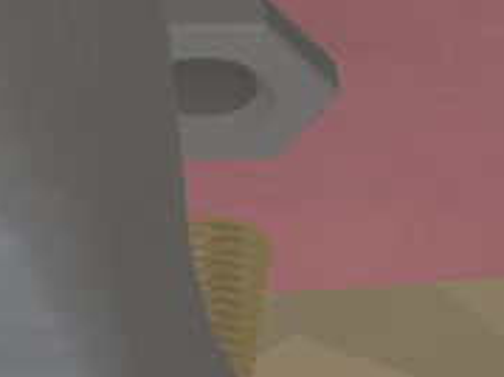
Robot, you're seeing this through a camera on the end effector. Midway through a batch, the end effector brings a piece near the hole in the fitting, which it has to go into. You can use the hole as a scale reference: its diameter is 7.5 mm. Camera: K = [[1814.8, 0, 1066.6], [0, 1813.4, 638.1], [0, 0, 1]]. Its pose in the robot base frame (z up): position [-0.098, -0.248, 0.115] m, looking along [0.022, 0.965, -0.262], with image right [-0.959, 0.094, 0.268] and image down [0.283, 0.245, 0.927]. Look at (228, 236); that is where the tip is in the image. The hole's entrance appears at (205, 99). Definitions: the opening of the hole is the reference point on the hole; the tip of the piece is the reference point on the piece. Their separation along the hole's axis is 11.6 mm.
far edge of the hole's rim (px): (210, 129)
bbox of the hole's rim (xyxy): [148, 68, 260, 129]
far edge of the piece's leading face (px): (232, 255)
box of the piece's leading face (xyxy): [183, 216, 271, 256]
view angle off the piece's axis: 63°
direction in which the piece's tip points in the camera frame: [0.00, -0.96, 0.29]
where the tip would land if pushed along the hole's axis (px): (204, 99)
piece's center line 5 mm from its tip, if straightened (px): (238, 297)
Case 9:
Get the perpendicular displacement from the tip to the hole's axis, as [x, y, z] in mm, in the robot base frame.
[0.0, 0.0, 0.0]
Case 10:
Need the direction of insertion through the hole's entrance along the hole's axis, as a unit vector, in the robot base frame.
[0.00, 0.00, -1.00]
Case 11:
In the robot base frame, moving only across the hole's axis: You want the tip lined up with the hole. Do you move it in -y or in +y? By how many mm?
0.0 mm
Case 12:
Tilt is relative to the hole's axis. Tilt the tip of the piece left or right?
Left
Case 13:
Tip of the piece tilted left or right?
Right
